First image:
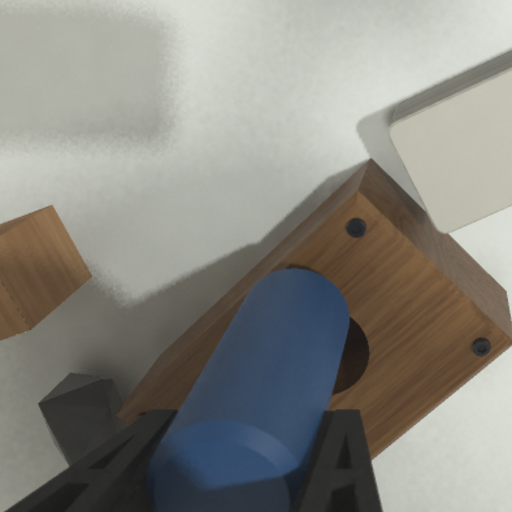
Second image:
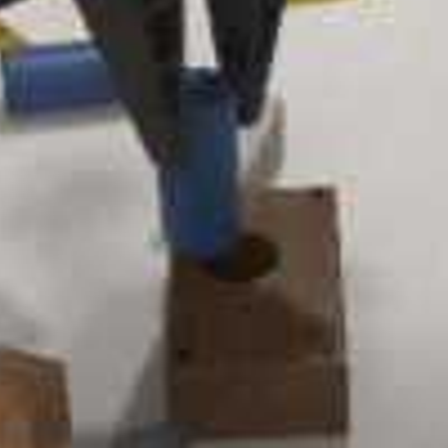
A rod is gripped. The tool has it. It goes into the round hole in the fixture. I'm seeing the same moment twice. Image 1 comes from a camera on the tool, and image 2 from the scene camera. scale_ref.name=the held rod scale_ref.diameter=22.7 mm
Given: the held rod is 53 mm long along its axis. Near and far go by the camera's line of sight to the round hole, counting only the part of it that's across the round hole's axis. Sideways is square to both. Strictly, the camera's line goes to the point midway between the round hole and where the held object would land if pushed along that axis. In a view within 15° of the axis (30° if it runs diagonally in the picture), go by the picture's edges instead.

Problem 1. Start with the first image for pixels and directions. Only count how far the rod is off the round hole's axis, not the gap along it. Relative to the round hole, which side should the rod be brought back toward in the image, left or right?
Right
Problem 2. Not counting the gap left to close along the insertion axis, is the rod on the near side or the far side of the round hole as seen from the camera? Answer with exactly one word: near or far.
near
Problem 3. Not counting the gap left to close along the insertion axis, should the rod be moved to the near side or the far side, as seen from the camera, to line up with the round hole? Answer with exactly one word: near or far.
far
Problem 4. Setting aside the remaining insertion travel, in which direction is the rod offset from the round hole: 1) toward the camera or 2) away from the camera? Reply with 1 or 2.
1
